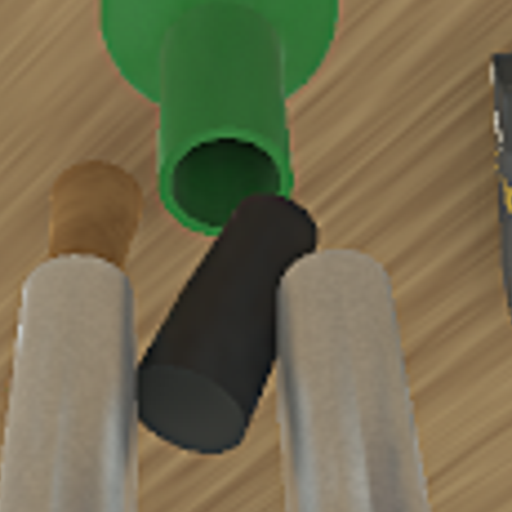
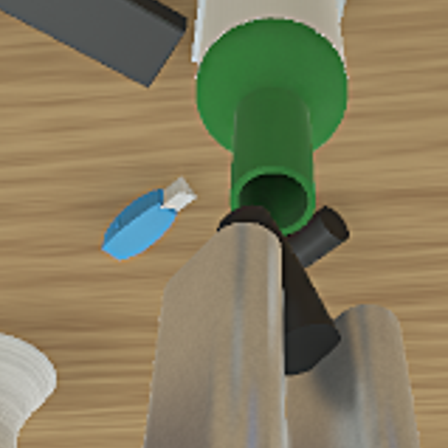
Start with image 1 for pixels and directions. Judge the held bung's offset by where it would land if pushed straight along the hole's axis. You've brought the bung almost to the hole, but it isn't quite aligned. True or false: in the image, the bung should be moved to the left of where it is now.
True
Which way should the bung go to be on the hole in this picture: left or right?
left
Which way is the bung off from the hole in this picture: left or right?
right
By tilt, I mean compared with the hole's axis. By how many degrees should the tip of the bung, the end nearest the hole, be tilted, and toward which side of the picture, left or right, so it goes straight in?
22° to the left
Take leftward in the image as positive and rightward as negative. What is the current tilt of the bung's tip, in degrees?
-22°
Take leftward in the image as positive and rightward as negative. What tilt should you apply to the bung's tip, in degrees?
22°
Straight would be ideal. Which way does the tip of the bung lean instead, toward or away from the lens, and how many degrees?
Toward the lens, 4°
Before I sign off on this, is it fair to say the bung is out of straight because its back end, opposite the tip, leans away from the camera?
Yes
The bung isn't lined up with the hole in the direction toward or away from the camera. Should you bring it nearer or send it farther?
Farther
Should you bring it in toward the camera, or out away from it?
Out away from it
